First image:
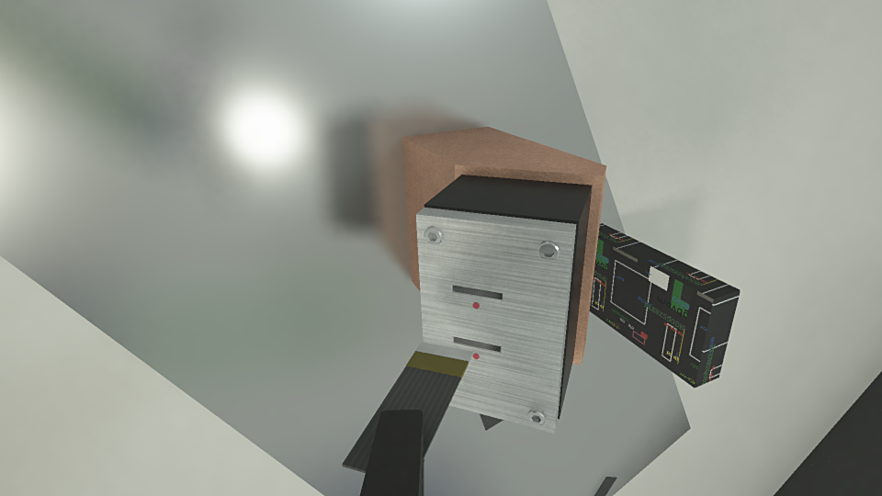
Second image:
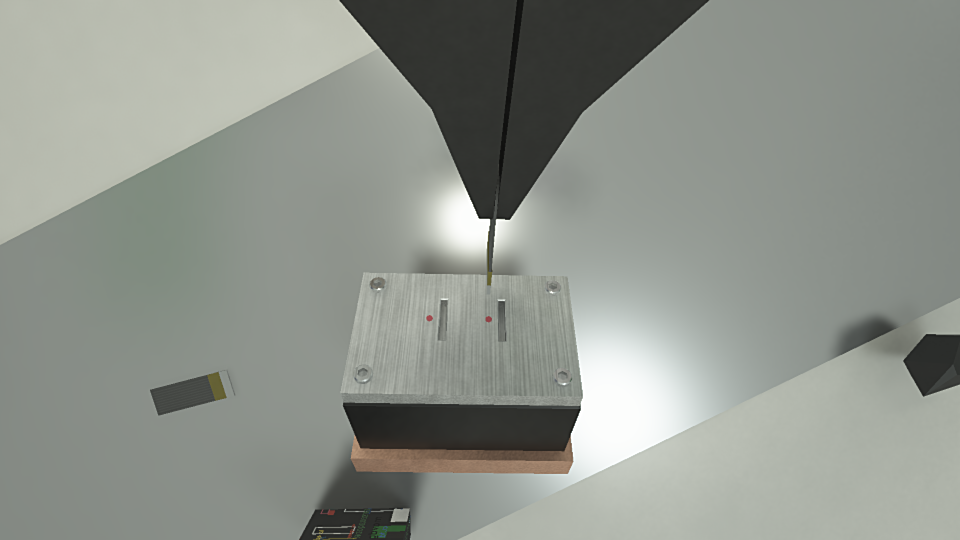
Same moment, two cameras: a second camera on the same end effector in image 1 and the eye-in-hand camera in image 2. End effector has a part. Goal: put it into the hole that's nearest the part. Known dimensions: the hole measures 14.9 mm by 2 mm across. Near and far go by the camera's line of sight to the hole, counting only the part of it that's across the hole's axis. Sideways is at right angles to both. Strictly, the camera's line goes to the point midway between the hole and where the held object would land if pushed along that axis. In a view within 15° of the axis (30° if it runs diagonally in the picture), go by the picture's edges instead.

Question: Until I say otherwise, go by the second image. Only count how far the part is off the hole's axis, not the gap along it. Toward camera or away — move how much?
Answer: 0.8 mm toward the camera.
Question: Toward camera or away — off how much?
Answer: 0.8 mm away from the camera.
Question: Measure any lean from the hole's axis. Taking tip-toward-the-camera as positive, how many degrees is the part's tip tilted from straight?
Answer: -3 degrees
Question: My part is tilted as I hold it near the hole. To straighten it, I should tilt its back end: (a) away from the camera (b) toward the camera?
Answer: a
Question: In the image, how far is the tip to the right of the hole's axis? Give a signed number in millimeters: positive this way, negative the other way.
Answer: -5.0
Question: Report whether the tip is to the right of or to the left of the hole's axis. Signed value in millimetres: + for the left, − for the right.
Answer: 5.0
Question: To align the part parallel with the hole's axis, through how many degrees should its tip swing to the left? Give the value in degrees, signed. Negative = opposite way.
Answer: -1
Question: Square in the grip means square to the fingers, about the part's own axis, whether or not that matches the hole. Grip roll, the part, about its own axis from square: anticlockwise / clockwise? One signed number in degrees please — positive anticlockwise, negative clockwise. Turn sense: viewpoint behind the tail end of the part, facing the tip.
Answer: 0
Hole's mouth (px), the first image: (476, 292)
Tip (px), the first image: (446, 348)
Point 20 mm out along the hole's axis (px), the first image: (451, 331)
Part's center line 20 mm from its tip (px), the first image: (417, 400)
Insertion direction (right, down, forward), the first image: [0.37, -0.40, 0.84]
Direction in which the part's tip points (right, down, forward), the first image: [0.33, -0.39, 0.86]
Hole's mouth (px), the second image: (502, 319)
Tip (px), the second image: (488, 273)
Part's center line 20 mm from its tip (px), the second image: (492, 225)
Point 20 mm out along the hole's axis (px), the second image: (506, 278)
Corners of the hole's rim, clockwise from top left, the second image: (498, 300), (504, 300), (506, 340), (499, 340)
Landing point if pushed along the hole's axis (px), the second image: (485, 316)
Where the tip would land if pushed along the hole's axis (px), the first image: (472, 307)
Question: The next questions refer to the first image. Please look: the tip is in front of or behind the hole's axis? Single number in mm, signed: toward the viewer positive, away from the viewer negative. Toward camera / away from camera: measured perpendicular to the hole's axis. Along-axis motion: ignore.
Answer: -4.9
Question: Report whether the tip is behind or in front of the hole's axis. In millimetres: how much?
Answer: Behind, 4.9 mm
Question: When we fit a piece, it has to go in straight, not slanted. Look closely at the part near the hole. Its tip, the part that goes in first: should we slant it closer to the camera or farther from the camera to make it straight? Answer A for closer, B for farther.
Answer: A
